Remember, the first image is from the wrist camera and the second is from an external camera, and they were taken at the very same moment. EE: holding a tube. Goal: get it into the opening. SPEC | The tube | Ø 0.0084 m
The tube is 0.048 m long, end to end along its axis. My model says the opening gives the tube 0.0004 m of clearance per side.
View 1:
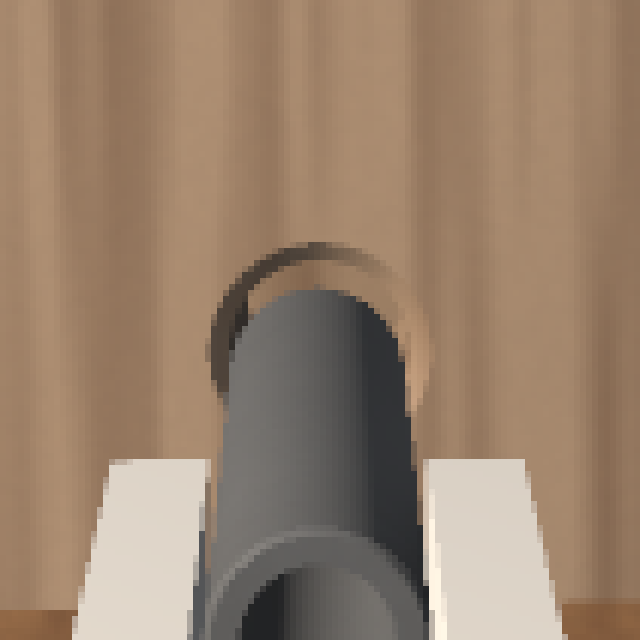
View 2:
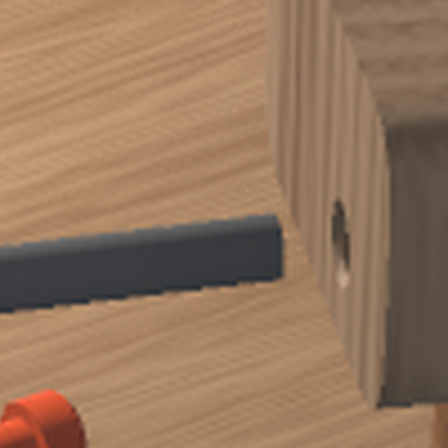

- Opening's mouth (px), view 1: [320, 352]
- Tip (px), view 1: [317, 373]
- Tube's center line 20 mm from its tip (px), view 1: [317, 466]
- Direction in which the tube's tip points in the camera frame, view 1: [-0.01, -0.19, 0.98]
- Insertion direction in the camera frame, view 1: [0.00, -0.15, 0.99]
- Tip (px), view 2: [278, 246]
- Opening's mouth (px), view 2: [340, 243]
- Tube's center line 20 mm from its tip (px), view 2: [120, 265]
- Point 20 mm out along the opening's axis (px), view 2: [182, 255]
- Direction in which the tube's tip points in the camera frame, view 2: [0.98, -0.13, 0.12]
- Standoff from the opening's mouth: 7.9 mm
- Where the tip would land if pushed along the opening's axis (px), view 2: [340, 241]
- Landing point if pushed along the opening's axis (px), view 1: [319, 348]

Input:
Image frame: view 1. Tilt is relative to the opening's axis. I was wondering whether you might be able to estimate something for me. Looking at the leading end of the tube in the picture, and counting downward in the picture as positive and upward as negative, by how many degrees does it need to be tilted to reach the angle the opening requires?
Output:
+2°

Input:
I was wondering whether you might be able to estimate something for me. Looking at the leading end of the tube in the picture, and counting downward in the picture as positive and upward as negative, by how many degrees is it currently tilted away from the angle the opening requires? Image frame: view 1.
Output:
-2°

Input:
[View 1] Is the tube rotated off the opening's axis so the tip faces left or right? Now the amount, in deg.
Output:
1° left

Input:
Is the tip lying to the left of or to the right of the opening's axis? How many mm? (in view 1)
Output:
0.0 mm

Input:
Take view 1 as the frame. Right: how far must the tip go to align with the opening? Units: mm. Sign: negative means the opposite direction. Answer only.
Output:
0.0

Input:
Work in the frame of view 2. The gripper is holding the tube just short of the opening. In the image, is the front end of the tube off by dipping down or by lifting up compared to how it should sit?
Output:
up

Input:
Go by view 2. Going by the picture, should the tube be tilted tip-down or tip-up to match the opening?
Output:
tip-down
